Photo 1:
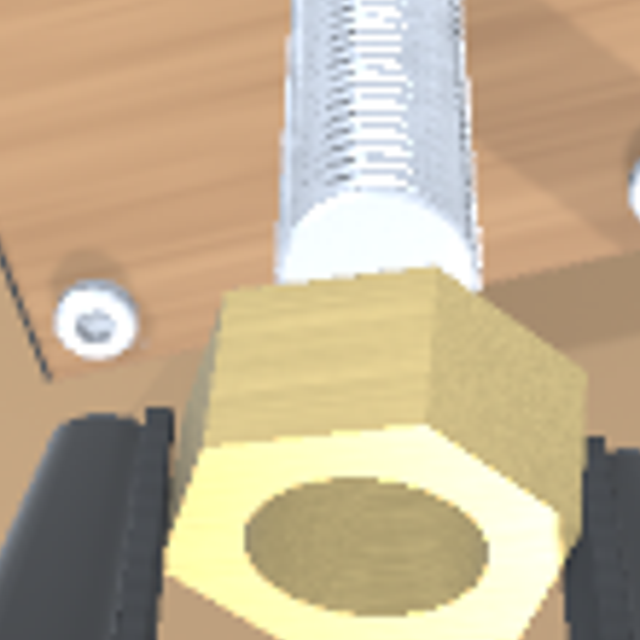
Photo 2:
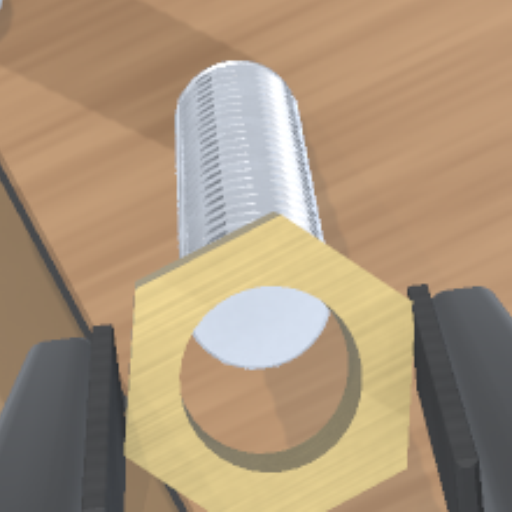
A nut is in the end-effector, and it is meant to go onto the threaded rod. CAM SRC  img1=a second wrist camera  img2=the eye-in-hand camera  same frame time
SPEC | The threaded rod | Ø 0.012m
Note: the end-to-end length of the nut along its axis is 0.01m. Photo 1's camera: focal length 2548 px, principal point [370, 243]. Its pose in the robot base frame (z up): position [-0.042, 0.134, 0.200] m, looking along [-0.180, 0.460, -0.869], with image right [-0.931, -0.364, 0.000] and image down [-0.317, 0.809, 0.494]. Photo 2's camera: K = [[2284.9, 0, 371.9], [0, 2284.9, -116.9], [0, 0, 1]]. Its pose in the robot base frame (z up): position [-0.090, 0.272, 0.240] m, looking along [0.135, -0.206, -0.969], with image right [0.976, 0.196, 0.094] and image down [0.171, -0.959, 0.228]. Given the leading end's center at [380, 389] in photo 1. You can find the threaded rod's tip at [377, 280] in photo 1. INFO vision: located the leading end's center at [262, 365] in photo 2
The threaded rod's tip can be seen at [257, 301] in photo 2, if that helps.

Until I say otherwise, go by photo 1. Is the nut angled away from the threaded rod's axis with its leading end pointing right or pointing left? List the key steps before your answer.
Leading end at [380, 389]
10 mm back along its center line: [366, 546]
If it were straight, that would be at [381, 499]
The difference has a component of 15.5 px left
At about 19.99 px/mm, that's 15.5 / 19.99 = 0.8 mm
Its tail end leans asin(0.8 / 10) = 5° that way, so its leading end points right
Answer: Right
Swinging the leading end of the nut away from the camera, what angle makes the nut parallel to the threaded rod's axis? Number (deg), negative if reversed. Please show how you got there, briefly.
If it were straight, the nut would be seen about 33° from end-on
It's seen about 53° from end-on
Its tail end leans 53 - 33 = 20° farther from the camera, so its leading end points closer to the camera
Answer: +20
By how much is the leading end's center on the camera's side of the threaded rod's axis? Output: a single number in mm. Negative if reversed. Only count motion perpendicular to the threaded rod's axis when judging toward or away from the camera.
0.0
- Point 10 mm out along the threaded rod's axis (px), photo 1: [378, 375]
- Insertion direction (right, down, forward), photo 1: [0.00, -0.49, 0.87]
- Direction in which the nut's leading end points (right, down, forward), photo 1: [0.08, -0.75, 0.65]
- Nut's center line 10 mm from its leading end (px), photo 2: [271, 378]
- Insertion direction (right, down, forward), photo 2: [-0.09, -0.23, 0.97]
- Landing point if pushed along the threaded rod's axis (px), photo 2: [255, 302]
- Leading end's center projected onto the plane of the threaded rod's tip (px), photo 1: [380, 280]
